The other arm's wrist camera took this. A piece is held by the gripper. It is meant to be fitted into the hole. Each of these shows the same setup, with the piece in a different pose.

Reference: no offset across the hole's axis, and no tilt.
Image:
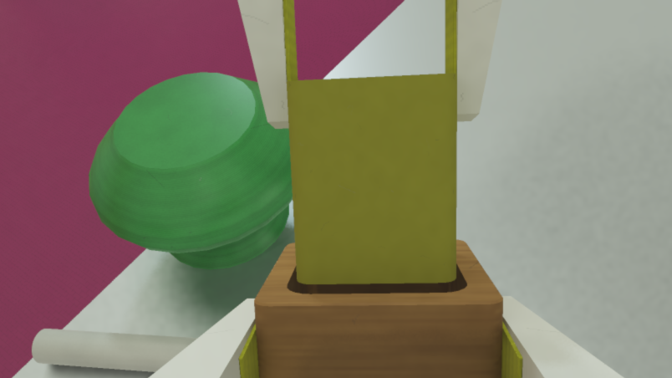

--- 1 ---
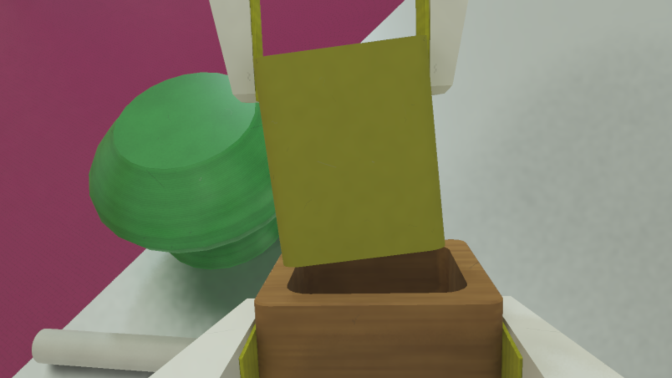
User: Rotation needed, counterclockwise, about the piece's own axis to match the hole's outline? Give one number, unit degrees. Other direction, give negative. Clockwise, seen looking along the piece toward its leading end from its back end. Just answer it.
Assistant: -4.7
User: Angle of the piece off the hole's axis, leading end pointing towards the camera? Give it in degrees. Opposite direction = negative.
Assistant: -0.5
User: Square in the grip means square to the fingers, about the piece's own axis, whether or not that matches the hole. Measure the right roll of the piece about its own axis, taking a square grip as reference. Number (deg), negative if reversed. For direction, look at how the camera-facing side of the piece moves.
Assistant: 0.0
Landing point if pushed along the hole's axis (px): (360,268)
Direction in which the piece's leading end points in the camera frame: [0.13, 0.97, 0.20]
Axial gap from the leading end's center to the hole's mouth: 0.007 m

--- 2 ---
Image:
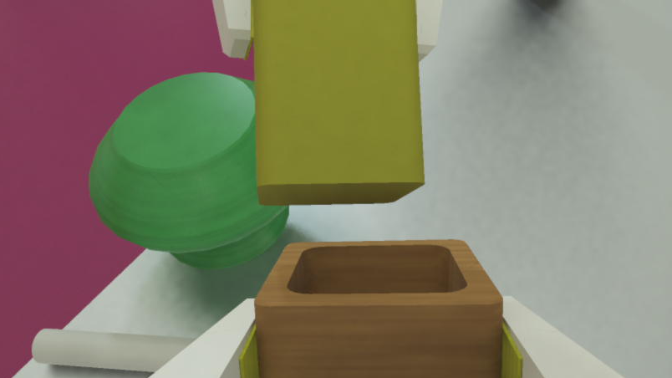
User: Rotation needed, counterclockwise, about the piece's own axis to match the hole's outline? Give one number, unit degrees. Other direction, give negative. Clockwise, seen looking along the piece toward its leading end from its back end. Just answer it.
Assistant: -10.9
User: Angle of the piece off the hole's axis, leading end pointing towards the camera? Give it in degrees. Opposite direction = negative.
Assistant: 17.3
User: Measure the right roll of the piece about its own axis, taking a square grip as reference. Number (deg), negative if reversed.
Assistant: -9.7
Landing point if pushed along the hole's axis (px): (336,272)
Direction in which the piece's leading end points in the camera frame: [0.03, 0.99, -0.10]
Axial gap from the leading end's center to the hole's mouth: 0.017 m
